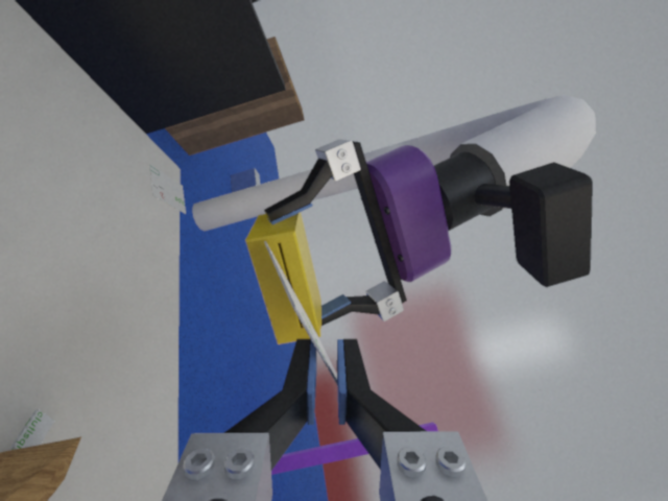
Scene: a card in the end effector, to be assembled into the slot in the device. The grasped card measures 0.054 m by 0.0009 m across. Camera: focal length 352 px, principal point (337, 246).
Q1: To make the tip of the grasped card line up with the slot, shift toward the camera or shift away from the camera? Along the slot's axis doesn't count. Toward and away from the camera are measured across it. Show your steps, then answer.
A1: Tip at (288, 283), slot at (290, 288)
Gap along the axis ≈ 1.6 mm
Pushed straight in, it lands at (288, 282)
Its miss has a component of 5.4 px toward the camera
Scale that way ≈ 1.59 px/mm
Offset = 5.4 / 1.59 = 3.4 mm
Final answer: away
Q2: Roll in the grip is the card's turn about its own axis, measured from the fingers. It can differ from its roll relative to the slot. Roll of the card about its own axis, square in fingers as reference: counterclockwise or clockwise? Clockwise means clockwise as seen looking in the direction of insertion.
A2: counterclockwise
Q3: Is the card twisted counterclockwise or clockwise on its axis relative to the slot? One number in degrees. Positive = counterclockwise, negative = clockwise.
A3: 13
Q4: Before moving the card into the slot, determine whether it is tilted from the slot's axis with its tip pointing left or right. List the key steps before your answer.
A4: Tip at (288, 283)
50 mm back along its center line: (308, 324)
If it were straight, that would be at (277, 344)
The difference has a component of 26.5 px right
At about 2.44 px/mm, that's 26.5 / 2.44 = 10.9 mm
Its rear end leans asin(10.9 / 50) = 13° that way, so its tip points left
Final answer: left
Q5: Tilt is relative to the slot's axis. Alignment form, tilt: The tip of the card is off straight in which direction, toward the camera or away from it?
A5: The tip is off straight by 12° away from the camera.
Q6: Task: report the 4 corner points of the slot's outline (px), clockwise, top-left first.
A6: (277, 245), (280, 244), (302, 326), (300, 327)
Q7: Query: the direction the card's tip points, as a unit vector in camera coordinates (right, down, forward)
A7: [-0.29, -0.23, 0.93]
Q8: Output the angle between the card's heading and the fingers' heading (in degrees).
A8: 16°
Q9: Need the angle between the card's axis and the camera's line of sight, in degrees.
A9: 22°
